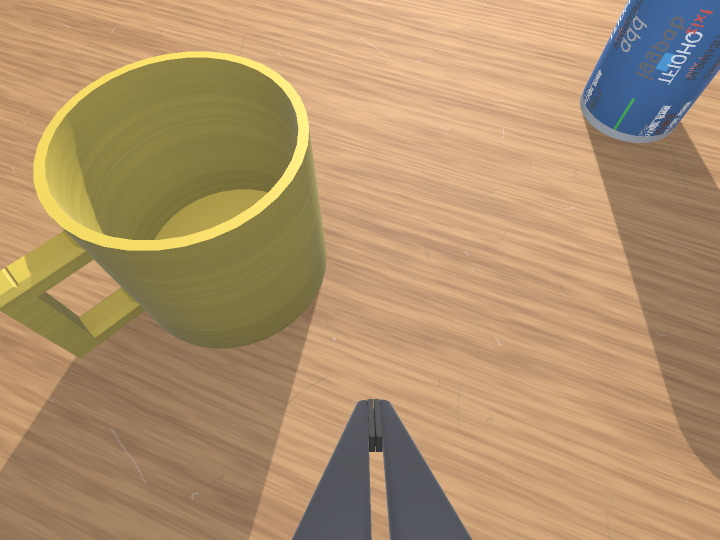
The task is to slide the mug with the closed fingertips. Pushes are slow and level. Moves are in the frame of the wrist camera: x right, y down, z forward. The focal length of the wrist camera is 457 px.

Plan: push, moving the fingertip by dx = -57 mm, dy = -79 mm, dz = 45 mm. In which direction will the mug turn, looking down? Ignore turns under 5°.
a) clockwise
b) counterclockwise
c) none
b
